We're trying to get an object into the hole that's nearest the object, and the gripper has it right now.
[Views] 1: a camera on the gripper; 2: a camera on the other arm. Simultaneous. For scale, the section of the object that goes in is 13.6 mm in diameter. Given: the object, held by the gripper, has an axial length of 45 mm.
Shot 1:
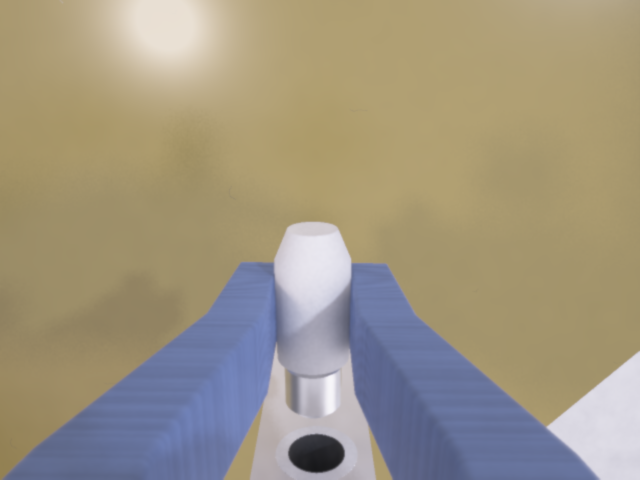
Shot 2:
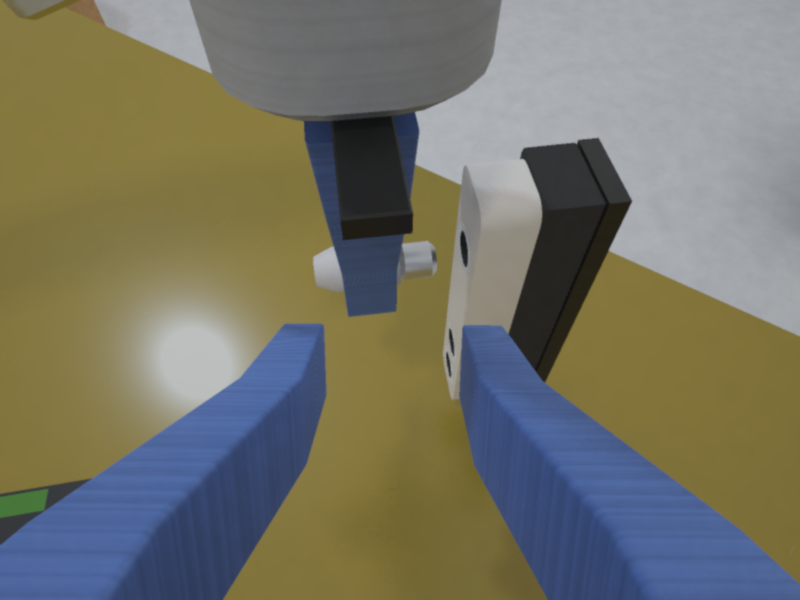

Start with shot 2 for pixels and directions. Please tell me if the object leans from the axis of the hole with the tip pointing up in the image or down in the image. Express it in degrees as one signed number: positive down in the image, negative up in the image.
0.4
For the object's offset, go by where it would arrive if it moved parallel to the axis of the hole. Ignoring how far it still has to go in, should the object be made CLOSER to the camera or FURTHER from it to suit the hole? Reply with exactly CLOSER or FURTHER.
CLOSER
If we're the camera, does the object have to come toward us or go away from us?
toward us
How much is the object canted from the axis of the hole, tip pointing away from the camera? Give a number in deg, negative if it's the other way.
1.4
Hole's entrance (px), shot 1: (316, 452)
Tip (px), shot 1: (313, 405)
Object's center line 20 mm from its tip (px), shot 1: (313, 331)
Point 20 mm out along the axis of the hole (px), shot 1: (317, 380)
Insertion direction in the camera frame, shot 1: [-0.01, 0.96, 0.28]
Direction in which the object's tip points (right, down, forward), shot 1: [0.00, 0.95, 0.31]
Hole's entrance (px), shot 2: (464, 248)
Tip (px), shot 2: (434, 258)
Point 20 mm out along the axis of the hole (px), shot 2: (411, 255)
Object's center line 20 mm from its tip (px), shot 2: (381, 264)
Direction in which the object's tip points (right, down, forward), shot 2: [0.99, -0.11, 0.09]
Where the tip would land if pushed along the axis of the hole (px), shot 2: (463, 255)
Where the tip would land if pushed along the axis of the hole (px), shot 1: (313, 444)
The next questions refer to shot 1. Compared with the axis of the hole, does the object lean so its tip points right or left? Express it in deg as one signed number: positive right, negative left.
0.6
